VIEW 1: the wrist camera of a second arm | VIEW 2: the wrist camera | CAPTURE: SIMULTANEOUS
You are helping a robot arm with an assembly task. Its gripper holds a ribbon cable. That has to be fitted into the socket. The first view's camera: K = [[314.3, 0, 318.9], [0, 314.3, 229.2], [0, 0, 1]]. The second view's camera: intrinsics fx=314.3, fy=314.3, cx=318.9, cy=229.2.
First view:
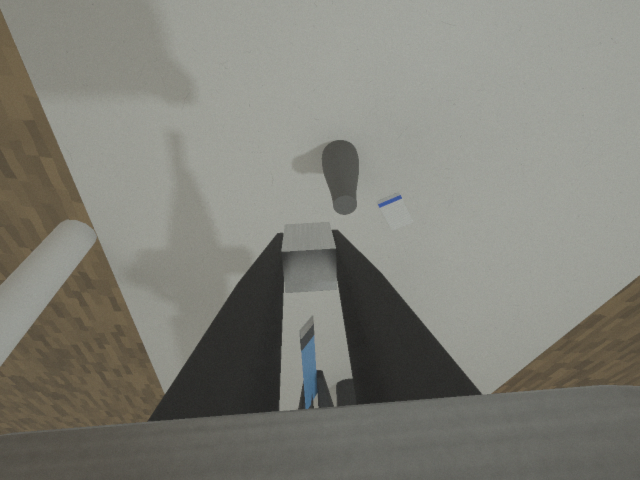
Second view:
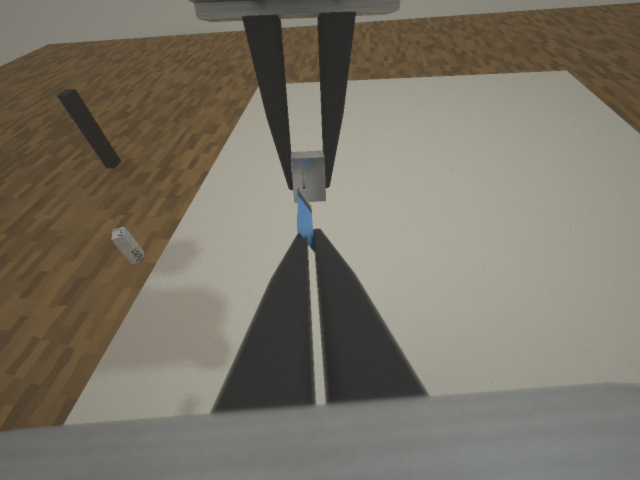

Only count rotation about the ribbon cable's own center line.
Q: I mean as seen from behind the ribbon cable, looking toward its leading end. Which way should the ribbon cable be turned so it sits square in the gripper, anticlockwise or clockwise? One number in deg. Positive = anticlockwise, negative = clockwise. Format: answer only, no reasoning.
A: -31

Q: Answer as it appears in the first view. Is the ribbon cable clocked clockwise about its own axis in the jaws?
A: yes

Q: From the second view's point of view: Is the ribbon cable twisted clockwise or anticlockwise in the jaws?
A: anticlockwise
